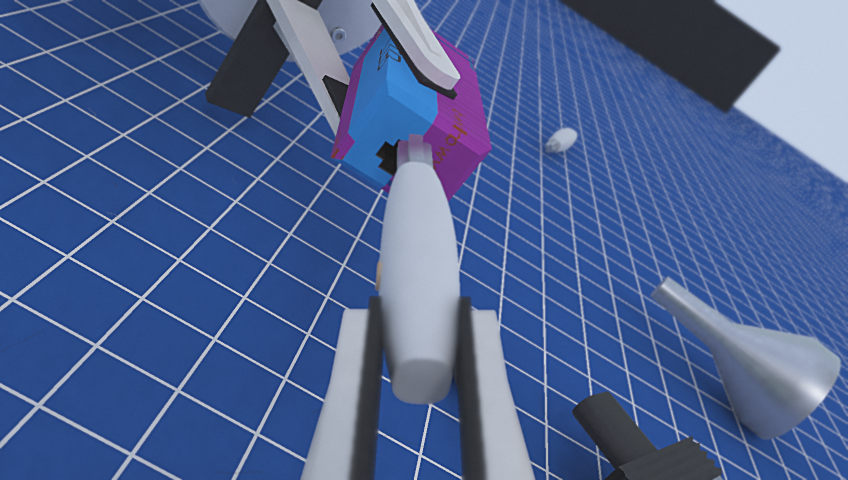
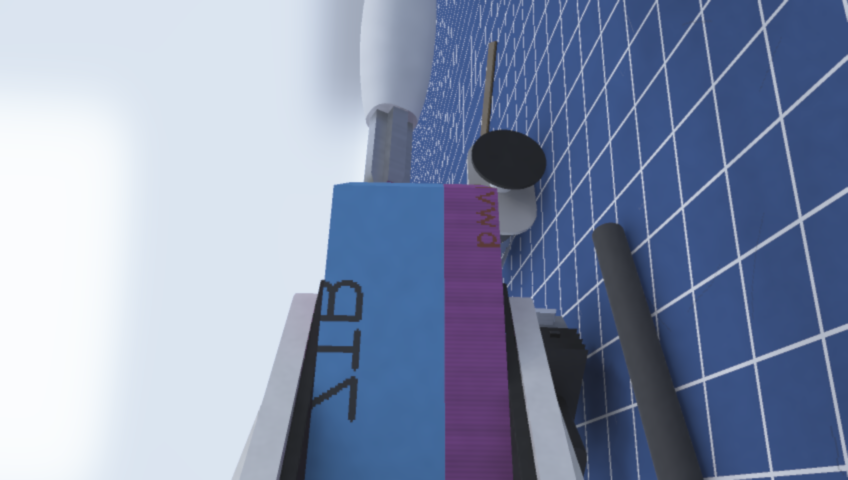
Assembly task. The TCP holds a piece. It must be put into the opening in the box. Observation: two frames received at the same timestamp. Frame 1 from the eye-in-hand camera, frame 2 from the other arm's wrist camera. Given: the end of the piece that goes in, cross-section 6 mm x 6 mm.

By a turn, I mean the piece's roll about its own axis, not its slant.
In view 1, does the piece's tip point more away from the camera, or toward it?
away
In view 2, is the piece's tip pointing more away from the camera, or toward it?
toward
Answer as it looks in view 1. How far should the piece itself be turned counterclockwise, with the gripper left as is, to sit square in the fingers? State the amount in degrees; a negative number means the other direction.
7
